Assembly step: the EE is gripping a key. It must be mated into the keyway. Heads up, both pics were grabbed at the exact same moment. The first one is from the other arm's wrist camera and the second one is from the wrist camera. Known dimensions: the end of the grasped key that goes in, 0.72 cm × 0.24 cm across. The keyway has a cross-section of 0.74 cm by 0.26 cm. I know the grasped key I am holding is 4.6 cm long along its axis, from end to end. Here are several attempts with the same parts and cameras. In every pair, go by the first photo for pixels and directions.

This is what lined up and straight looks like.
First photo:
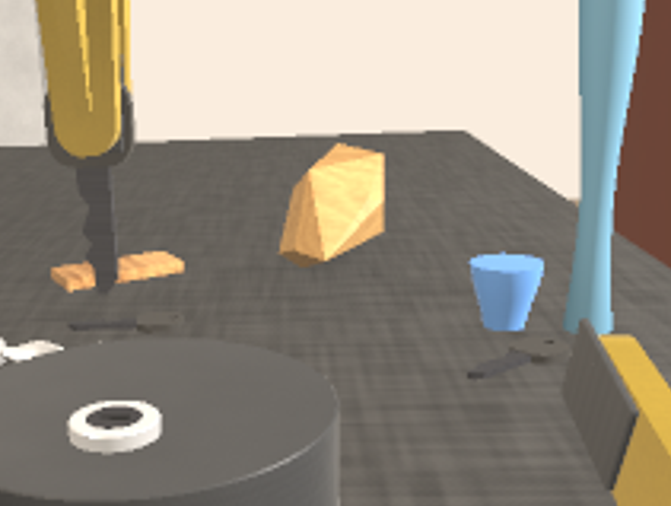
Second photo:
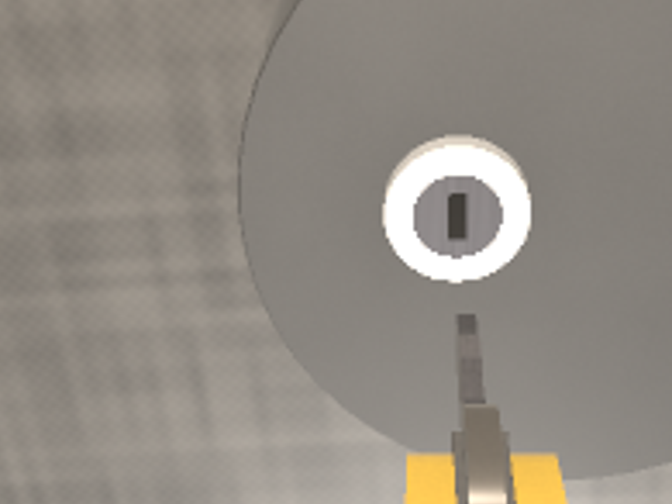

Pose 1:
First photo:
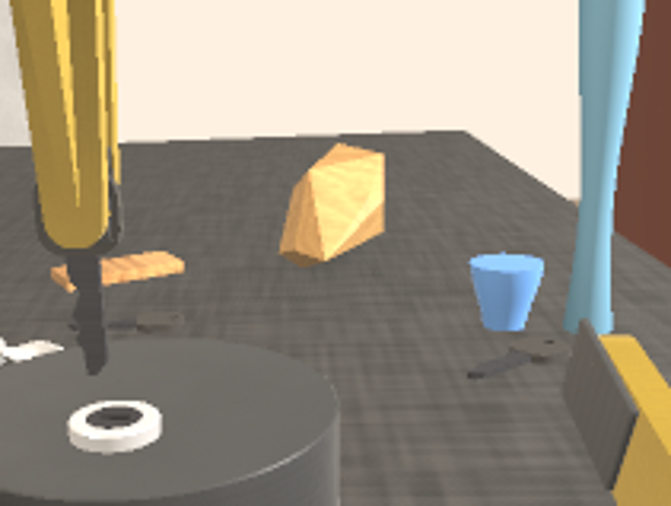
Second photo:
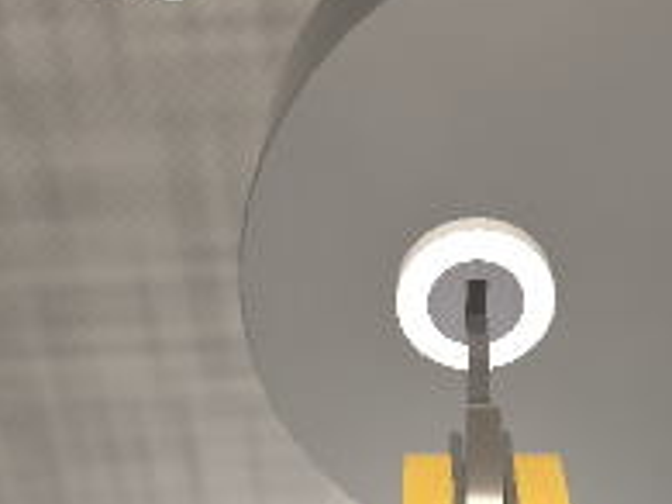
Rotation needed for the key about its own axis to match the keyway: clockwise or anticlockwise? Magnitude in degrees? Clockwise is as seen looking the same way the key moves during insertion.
Clockwise, 1°
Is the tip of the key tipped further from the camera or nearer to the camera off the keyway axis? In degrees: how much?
Further, 2°
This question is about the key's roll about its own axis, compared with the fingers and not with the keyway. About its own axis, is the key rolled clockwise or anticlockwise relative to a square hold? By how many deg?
0°
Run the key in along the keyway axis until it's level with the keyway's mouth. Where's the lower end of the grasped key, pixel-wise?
[97, 418]

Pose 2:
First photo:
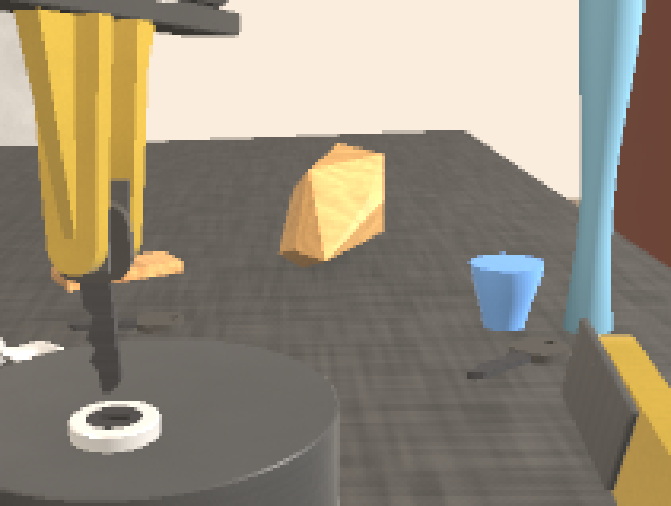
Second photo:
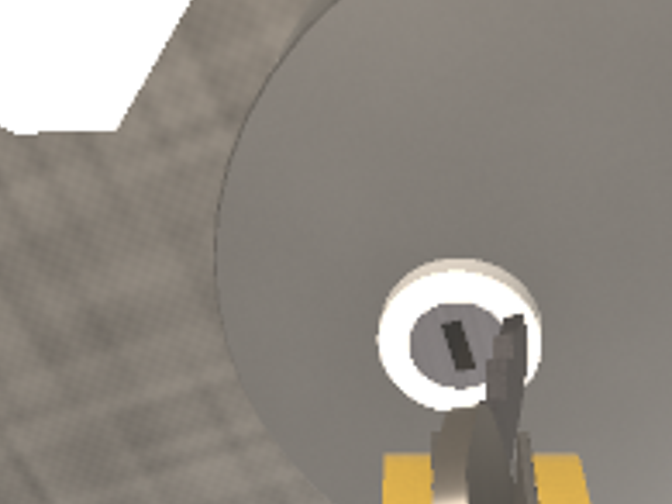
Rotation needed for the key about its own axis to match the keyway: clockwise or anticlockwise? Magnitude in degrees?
Anticlockwise, 1°
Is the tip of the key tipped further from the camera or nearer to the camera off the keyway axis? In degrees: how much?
Further, 4°
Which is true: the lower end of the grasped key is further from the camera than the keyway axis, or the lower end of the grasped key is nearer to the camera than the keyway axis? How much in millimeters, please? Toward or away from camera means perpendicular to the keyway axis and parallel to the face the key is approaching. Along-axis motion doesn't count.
Further, 9.1 mm
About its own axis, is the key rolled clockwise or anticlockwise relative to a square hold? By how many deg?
Anticlockwise, 17°
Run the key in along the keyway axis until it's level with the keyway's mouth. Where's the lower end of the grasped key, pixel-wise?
[108, 402]

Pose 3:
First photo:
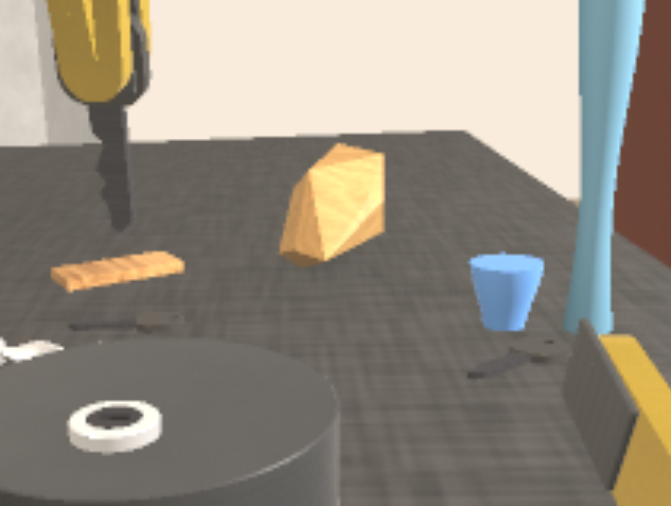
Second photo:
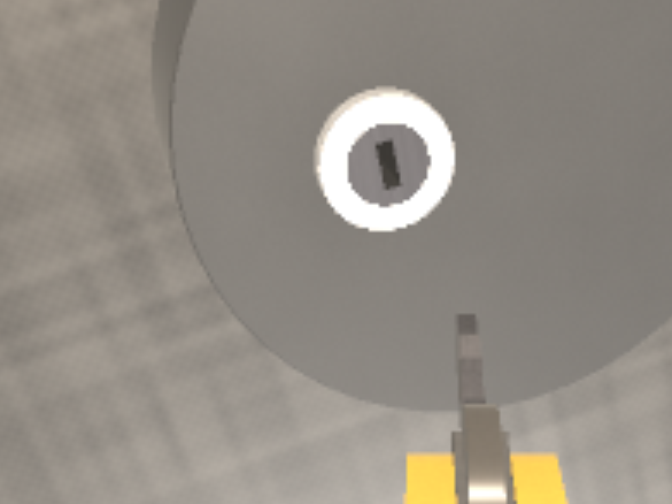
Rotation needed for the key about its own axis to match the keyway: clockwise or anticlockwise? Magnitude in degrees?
Anticlockwise, 10°
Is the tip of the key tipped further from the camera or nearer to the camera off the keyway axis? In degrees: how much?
Further, 15°
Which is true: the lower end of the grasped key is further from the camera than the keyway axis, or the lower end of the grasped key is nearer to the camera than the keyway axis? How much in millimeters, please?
Nearer, 3.4 mm
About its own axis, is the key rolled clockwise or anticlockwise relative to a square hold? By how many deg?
0°
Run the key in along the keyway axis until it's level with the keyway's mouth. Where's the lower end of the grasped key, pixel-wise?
[134, 421]

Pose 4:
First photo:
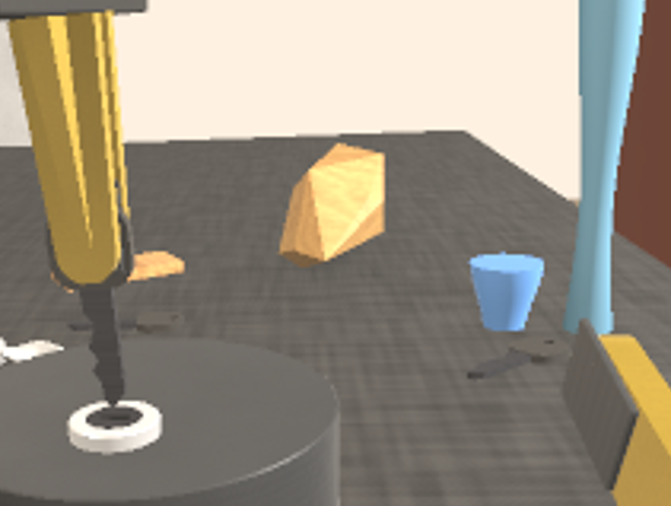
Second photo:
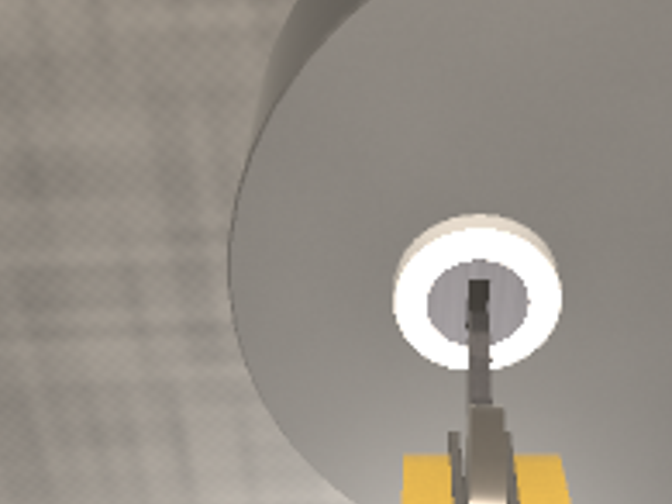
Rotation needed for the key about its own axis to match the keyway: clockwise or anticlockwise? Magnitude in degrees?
0°
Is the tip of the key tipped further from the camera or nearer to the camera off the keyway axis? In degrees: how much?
Further, 2°
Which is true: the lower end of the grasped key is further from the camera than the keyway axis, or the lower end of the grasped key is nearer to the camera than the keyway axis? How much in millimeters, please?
Nearer, 0.1 mm
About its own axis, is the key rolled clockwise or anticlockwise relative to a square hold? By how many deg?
Clockwise, 2°
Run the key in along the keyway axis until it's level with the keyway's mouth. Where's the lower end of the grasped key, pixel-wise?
[113, 417]

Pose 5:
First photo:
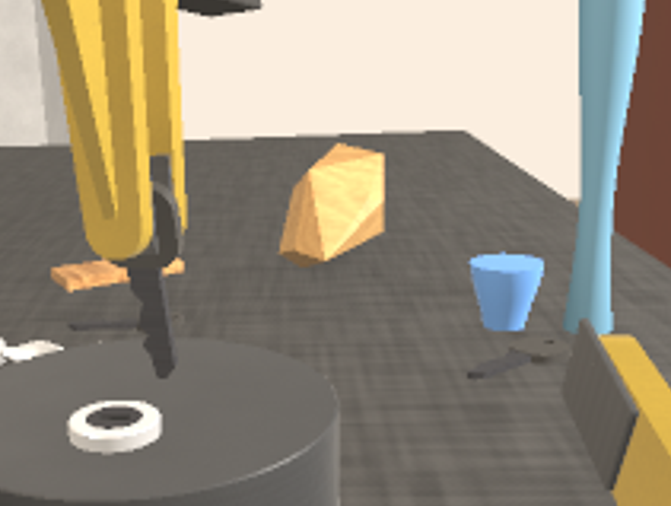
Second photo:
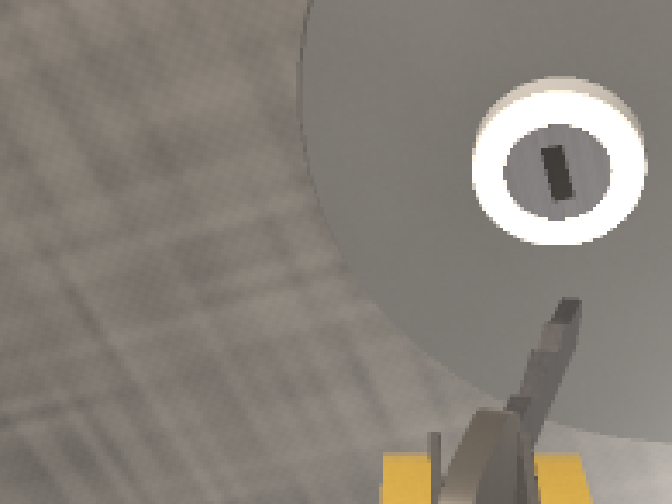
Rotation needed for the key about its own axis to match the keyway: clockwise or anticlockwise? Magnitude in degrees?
Anticlockwise, 11°
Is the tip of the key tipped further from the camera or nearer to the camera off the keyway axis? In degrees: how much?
Further, 12°
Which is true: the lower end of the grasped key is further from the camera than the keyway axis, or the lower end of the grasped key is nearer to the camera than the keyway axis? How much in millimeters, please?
Nearer, 3.4 mm
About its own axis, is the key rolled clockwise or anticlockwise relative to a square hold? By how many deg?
Anticlockwise, 6°
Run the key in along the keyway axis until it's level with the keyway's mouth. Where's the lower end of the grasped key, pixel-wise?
[166, 418]
